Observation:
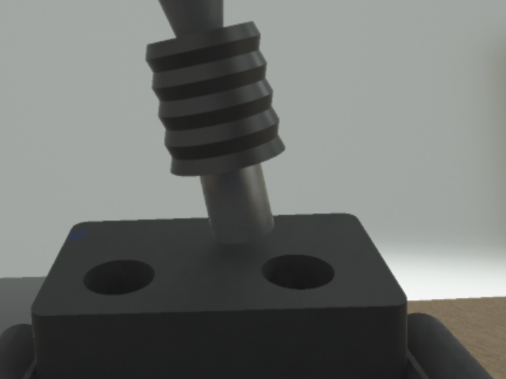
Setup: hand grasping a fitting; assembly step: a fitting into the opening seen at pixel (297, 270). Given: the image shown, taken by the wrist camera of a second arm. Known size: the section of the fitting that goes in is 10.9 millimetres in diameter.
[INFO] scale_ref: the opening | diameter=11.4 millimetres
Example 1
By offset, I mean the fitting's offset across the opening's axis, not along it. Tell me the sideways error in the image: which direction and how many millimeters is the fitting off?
Left, 9 mm
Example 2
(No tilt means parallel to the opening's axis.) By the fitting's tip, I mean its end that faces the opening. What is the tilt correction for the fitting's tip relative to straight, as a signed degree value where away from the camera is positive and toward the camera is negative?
+5°
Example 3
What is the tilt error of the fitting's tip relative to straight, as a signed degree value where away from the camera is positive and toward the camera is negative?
-5°
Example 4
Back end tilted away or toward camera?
away
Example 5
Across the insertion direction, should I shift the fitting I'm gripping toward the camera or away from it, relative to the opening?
I should shift it toward the camera.
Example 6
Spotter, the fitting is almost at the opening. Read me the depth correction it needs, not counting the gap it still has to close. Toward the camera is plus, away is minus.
+9 mm
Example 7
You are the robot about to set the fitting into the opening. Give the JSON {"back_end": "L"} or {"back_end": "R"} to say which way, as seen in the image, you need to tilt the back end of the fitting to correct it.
{"back_end": "R"}
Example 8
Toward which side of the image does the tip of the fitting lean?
Right
